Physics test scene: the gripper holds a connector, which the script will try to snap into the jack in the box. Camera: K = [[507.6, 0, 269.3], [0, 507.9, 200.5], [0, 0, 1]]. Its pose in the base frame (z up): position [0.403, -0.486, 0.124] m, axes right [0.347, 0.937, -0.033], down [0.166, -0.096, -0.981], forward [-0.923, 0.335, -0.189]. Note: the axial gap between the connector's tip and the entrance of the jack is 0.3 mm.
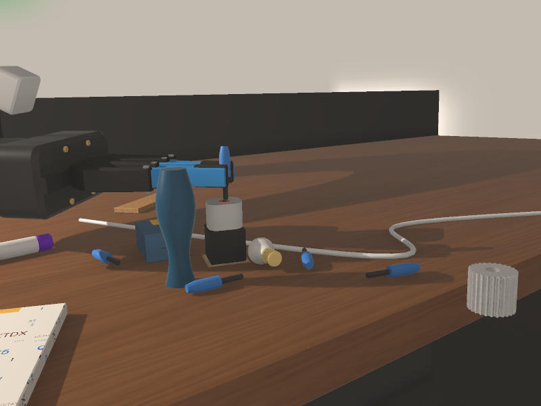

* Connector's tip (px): [225, 199]
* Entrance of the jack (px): [224, 200]
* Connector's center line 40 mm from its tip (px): [224, 148]
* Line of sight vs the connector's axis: 83°
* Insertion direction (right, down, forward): [0.01, 0.97, 0.25]
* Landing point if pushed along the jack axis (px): [225, 199]
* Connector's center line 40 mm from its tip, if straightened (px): [223, 149]

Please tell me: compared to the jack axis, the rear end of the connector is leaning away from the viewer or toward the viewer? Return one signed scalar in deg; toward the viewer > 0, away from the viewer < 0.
-7

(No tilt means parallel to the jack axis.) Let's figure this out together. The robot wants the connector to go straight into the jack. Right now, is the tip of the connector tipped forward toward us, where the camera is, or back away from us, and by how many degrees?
Forward toward us, 7 degrees.

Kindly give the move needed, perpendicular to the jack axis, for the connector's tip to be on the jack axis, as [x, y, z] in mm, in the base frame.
[3.0, -2.0, -0.2]

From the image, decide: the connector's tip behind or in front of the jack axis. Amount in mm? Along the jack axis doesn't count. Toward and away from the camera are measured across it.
Unclear from this view: probably between 1.0 mm behind and 15.0 mm behind. A closer look or another angle would help.

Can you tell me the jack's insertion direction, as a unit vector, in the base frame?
[-0.07, 0.00, -1.00]

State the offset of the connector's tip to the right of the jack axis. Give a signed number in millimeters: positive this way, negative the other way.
+1.2

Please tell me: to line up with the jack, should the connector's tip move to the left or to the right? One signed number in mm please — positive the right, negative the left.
-1.2

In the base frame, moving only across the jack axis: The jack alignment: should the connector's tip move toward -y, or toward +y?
-y
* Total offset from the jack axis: 3.6 mm
